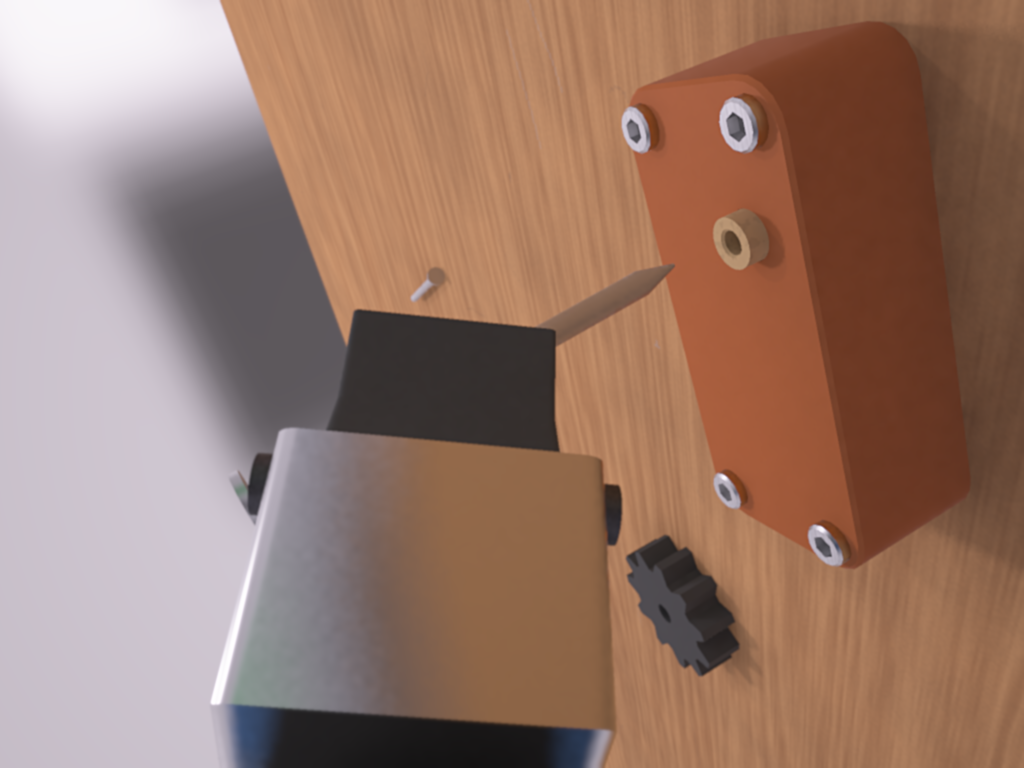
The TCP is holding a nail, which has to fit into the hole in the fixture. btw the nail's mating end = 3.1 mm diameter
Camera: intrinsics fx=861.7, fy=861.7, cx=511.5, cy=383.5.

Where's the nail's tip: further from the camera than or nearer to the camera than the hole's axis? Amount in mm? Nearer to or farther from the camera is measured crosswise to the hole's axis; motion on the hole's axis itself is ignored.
9.1 mm nearer

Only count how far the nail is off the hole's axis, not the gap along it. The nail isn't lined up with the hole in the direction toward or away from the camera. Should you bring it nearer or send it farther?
Farther

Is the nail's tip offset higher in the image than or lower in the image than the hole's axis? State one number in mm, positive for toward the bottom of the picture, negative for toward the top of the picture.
-0.6

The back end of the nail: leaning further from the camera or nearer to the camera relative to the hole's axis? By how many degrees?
1° further

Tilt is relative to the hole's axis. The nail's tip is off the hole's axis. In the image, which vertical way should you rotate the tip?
Down

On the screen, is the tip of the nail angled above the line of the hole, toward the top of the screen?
Yes

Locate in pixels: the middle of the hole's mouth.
x=731, y=243

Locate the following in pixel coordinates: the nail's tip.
x=673, y=265

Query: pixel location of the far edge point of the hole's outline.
x=724, y=247

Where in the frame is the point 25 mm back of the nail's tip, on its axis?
x=486, y=369

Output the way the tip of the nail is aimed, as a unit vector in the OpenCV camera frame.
[0.84, -0.48, 0.26]

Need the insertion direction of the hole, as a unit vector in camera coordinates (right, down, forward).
[0.86, -0.42, 0.28]

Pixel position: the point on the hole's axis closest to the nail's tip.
x=642, y=285

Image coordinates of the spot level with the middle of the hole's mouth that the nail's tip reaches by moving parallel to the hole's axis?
x=768, y=220

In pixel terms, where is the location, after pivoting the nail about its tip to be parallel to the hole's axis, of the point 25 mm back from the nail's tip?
x=480, y=355
